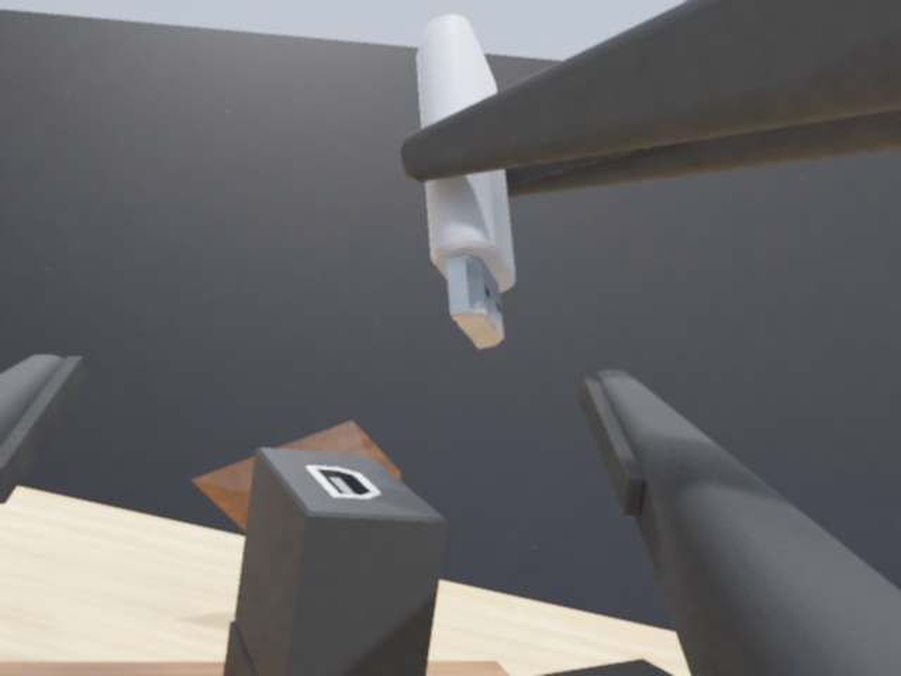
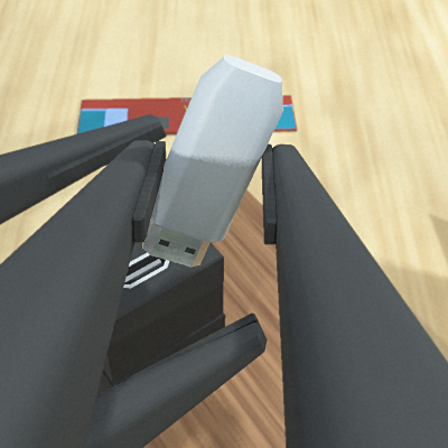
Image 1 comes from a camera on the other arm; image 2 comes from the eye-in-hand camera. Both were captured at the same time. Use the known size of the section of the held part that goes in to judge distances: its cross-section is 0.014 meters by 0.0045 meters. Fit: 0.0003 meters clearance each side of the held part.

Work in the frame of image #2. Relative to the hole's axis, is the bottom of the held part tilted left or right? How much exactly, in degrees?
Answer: 23° left
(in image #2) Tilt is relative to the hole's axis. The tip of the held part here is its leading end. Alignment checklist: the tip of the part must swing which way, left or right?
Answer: right
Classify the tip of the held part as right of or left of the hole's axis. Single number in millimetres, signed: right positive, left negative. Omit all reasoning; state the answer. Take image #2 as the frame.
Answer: 7.3
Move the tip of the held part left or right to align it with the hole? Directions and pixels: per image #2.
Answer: Left
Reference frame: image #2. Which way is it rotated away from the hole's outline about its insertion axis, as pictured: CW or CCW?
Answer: CW
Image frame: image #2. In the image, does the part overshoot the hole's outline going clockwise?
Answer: Yes.
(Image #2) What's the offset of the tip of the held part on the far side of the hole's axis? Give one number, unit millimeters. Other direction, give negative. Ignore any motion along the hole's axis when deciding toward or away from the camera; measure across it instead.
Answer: -14.9
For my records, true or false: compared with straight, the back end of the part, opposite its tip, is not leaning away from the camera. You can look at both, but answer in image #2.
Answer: False
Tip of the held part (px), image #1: (480, 331)
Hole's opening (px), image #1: (344, 482)
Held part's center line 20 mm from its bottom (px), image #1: (469, 205)
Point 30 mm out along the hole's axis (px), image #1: (373, 265)
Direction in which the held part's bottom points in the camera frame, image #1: [0.07, 0.93, -0.36]
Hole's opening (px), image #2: (141, 268)
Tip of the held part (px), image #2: (171, 256)
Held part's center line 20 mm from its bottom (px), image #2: (202, 184)
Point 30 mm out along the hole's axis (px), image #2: (133, 191)
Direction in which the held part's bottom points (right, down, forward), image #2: [-0.40, 0.85, 0.33]
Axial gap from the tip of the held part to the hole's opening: 22.9 mm
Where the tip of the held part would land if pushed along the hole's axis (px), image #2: (174, 313)
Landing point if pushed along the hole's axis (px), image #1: (457, 489)
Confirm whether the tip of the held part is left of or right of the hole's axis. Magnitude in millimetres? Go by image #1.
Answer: 15.8 mm right
